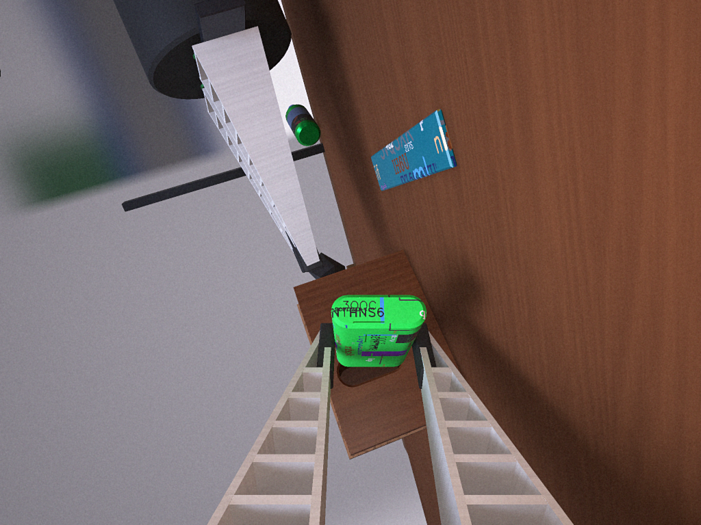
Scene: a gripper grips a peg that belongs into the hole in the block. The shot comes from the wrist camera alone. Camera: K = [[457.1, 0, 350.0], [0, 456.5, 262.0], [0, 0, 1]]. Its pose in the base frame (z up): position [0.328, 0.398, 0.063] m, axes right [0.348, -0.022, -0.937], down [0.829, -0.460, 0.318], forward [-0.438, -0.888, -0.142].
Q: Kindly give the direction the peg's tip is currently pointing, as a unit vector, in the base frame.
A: [-0.06, -1.00, 0.00]

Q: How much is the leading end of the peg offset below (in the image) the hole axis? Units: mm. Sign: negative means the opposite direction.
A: 1

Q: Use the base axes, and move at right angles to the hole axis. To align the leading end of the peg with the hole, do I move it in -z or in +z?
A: -z

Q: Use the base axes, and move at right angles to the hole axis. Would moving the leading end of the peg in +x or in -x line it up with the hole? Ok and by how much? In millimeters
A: -x, 1 mm

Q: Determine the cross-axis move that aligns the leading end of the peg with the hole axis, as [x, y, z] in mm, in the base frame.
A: [-0.6, 0.0, -1.2]

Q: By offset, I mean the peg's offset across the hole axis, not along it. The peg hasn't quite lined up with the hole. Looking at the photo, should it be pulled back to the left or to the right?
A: It should be pulled back to the right.

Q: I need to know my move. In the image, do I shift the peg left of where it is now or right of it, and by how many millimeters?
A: Right of it, 1 mm

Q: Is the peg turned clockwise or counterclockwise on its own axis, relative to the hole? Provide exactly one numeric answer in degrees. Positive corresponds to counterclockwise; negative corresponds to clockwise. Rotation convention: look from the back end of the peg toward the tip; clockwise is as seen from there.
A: -20

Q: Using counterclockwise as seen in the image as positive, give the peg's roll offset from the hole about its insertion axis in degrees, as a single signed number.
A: -20

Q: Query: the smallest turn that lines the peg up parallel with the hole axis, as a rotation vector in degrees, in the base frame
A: [0, 0, 0]

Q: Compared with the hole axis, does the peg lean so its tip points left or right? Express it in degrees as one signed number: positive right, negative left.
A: 0
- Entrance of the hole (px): [370, 364]
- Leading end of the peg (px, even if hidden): [370, 354]
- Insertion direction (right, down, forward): [0.00, 0.41, 0.91]
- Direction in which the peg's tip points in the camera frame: [0.00, 0.41, 0.91]
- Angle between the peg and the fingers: 55 degrees
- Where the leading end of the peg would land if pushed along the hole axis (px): [368, 366]
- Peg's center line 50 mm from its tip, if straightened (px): [377, 320]
